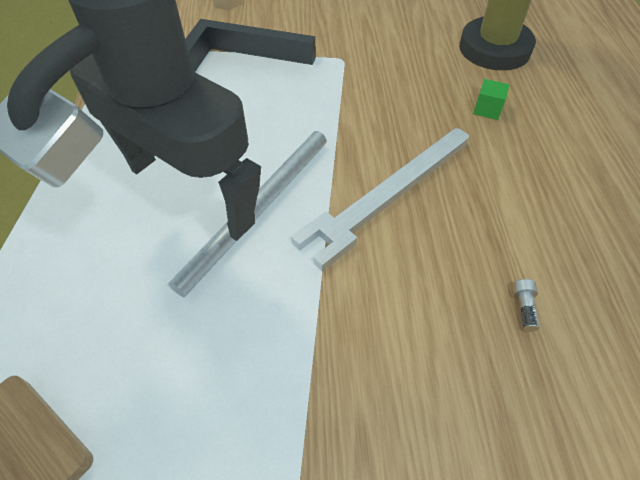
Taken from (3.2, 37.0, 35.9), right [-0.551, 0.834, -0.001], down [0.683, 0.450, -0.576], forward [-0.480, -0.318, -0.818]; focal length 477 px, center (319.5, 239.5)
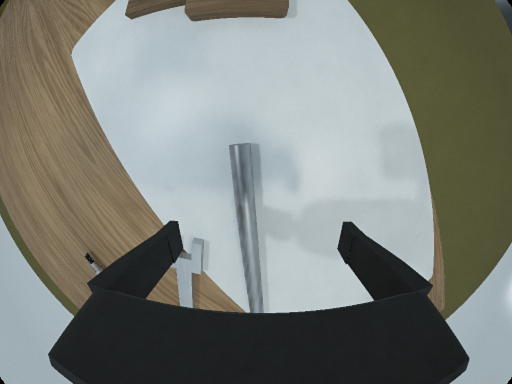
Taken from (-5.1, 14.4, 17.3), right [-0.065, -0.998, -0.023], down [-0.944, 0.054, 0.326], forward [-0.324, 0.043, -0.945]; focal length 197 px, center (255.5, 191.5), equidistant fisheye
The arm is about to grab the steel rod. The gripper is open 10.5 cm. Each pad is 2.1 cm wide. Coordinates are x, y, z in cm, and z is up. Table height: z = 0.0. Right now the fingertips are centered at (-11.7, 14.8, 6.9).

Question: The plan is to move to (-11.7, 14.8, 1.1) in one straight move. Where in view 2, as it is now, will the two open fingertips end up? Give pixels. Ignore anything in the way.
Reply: (203, 202) and (317, 203)

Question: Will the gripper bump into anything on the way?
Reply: No

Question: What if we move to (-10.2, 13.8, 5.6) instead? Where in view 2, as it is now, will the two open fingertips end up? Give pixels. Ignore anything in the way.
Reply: (194, 205) and (348, 205)

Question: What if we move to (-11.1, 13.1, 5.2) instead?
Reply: (209, 215) and (353, 214)

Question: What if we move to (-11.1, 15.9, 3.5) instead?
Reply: (181, 207) and (313, 208)

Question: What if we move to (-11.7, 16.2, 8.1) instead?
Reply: (154, 244) and (324, 248)

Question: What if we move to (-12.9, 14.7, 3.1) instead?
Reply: (200, 224) and (323, 225)

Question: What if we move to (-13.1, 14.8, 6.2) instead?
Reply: (188, 246) and (334, 246)
